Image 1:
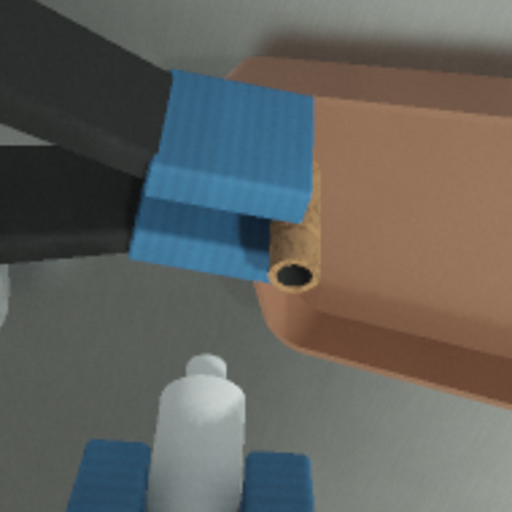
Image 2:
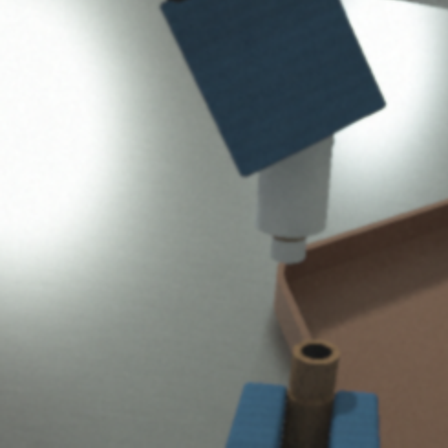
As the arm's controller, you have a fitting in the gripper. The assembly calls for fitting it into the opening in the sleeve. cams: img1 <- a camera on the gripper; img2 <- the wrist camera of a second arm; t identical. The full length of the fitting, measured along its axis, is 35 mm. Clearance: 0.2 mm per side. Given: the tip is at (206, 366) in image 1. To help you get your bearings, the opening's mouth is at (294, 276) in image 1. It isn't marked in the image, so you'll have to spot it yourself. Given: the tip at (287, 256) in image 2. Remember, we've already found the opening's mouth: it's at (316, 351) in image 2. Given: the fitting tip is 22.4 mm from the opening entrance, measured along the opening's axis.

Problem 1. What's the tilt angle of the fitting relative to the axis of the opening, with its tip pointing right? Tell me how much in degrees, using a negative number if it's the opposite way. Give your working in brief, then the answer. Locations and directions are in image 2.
Tip at (287, 256)
10 mm back along its center line: (292, 196)
If it were straight, that would be at (295, 197)
The difference has a component of 2.3 px left
At about 6.04 px/mm, that's 2.3 / 6.04 = 0.4 mm
Its rear end leans asin(0.4 / 10) = 2° that way, so its tip points right
Final answer: +2

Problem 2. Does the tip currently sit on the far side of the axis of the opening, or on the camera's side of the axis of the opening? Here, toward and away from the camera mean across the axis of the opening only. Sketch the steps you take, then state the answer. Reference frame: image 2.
Image 2: tip at (287, 256), opening at (316, 351)
Image 1: tip at (206, 366), opening at (294, 276)
Let g be the gap along the axis, d the offset away from image 2's camera, and s the offset to the right in image 2
s ≈ -7.2 mm
In image 2 it looks 13.5 mm out along the axis: 0.89 g + 0.46 d + 0.01 s = 13.5
In image 1 it looks -12.2 mm across the axis (right is positive): 0.98 d - 0.18 s = -12.2
Solving: g = 22.4 mm, d = -13.8 mm
Final answer: Camera's side
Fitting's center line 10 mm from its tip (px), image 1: (199, 434)
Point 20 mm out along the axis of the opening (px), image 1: (290, 390)
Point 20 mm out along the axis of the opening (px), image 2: (330, 245)
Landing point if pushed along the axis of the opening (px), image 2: (270, 390)
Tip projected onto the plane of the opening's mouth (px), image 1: (221, 236)
